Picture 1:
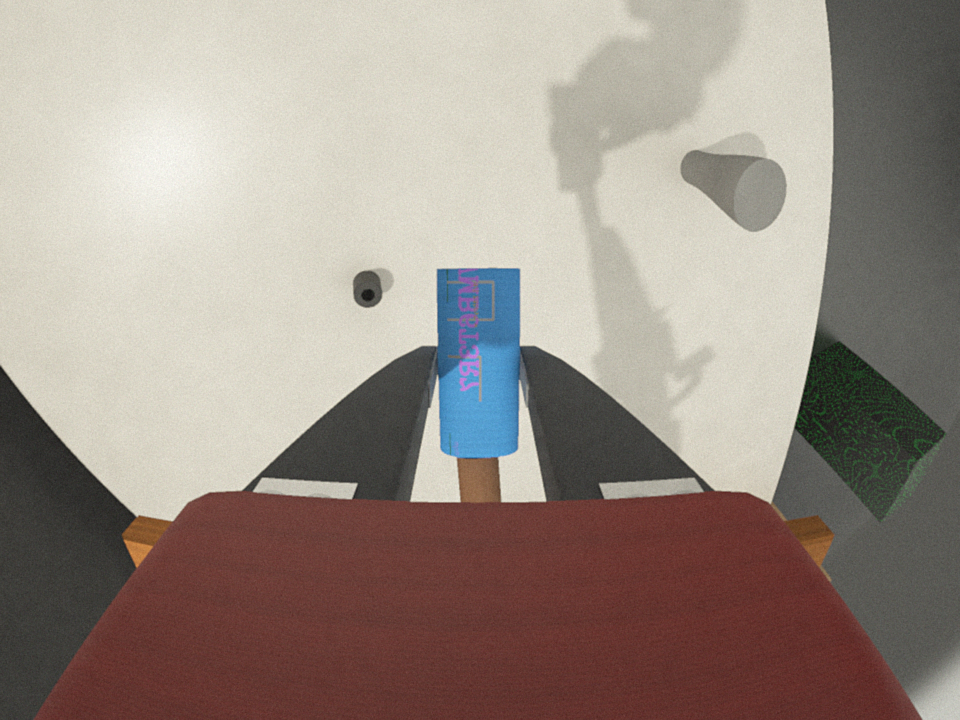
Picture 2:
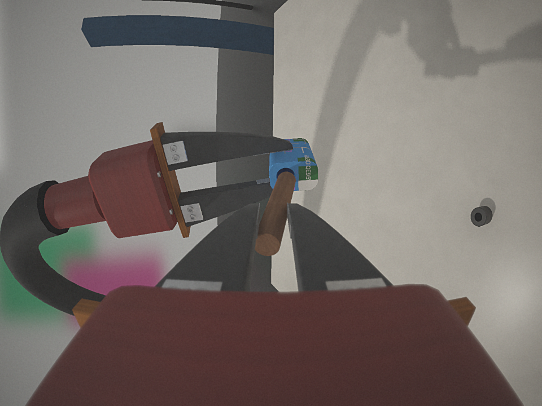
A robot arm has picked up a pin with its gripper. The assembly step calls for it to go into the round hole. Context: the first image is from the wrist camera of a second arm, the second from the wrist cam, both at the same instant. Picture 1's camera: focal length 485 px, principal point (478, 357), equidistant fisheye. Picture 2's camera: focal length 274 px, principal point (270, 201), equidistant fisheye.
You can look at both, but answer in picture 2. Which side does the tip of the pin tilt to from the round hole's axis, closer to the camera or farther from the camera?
farther
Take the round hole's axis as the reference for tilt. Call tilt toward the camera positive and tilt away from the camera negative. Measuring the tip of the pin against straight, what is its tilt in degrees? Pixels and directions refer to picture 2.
-4.2°
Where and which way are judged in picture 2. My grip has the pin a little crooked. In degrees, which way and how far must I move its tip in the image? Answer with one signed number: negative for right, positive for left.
9.3°
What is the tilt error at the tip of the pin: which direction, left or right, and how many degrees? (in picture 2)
Right, 9.3°
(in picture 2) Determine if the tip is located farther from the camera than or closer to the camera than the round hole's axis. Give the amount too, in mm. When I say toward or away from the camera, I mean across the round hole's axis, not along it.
farther, 1 mm
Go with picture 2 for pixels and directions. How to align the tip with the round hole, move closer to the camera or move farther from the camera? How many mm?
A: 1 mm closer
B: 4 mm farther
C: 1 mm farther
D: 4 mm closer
A
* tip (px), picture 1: (477, 453)
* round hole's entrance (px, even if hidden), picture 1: (481, 443)
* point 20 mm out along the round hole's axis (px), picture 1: (481, 498)
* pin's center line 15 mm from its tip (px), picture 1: (480, 497)
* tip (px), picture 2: (286, 180)
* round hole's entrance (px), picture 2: (285, 176)
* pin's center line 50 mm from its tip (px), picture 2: (275, 214)
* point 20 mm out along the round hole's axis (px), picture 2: (286, 188)
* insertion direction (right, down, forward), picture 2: [0.01, -0.51, 0.86]
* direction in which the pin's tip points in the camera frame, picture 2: [0.18, -0.46, 0.87]
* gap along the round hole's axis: 4 mm
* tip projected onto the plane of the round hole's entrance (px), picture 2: (286, 178)
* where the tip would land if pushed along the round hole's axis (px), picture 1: (477, 442)
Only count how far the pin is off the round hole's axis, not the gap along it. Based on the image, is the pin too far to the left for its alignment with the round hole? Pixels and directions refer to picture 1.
Yes
